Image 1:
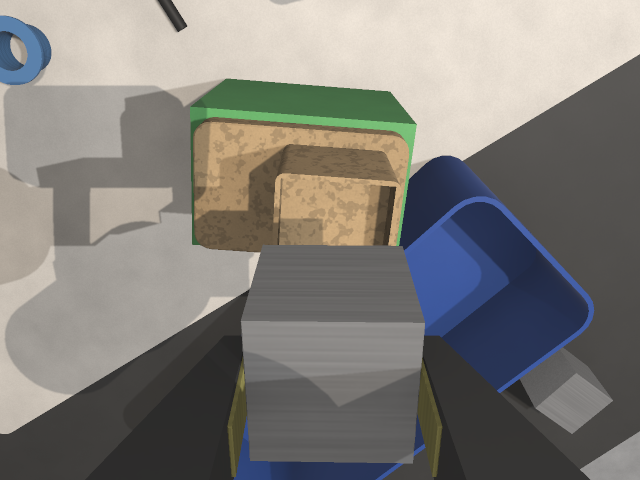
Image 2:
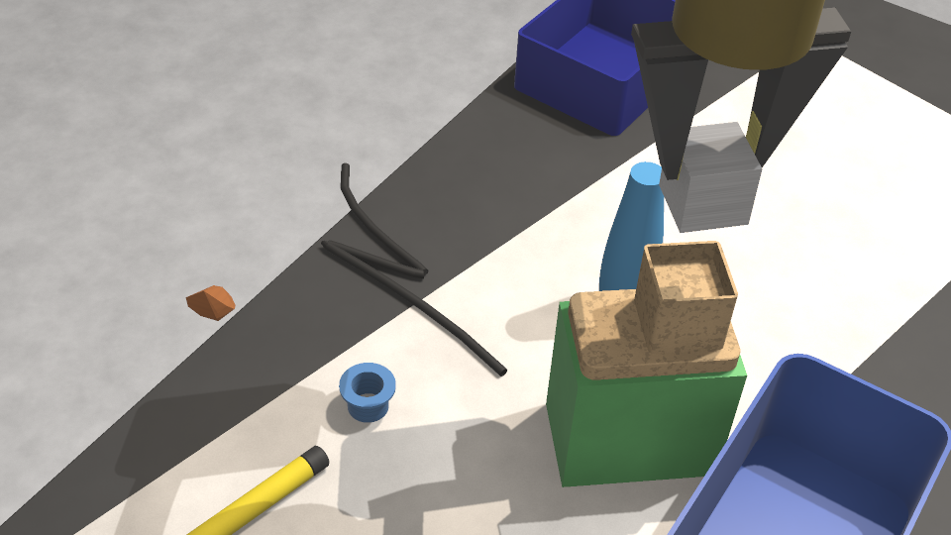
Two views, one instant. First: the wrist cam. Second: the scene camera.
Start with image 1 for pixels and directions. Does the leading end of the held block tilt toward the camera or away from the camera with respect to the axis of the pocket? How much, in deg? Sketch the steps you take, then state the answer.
Leading end at [331, 305]
30 mm back along its center line: [331, 382]
If it were straight, that would be at [334, 382]
The difference has a component of 0.3 px toward the camera
At about 4.15 px/mm, that's 0.3 / 4.15 = 0.1 mm
Its back end leans asin(0.1 / 30) = 0° that way
Final answer: 0°
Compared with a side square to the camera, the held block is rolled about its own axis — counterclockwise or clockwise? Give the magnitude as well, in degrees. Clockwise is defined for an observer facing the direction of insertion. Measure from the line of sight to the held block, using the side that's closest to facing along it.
clockwise, 1°
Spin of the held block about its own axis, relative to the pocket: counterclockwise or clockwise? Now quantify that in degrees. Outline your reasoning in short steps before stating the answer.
Across its leading end, its midline runs from [265, 305] to [398, 306]
Matched to the pocket, that would run from [265, 300] to [398, 311]
So it's rolled about 4° counterclockwise
Final answer: counterclockwise, 4°
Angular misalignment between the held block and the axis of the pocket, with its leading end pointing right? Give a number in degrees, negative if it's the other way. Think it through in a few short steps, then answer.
Leading end at [331, 305]
30 mm back along its center line: [331, 382]
If it were straight, that would be at [334, 382]
The difference has a component of 3.0 px left
At about 5.08 px/mm, that's 3.0 / 5.08 = 0.6 mm
Its back end leans asin(0.6 / 30) = 1° that way, so its leading end points right
Final answer: +1
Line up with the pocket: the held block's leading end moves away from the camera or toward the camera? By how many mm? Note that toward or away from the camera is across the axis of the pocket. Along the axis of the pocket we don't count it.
0.0 mm
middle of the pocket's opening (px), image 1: [333, 235]
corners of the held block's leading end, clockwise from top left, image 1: [262, 244], [402, 245], [394, 361], [268, 360]
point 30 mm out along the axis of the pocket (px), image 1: [336, 278]
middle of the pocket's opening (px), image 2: [690, 270]
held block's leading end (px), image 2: [703, 204]
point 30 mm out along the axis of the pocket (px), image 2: [700, 226]
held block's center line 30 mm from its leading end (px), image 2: [713, 155]
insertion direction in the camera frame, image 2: [-0.04, 0.69, 0.72]
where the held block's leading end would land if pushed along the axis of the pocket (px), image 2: [687, 270]
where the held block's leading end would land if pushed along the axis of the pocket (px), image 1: [329, 236]
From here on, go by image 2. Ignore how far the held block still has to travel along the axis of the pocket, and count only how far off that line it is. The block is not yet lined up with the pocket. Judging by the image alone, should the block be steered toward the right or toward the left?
Toward the right
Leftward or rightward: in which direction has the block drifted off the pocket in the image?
Leftward
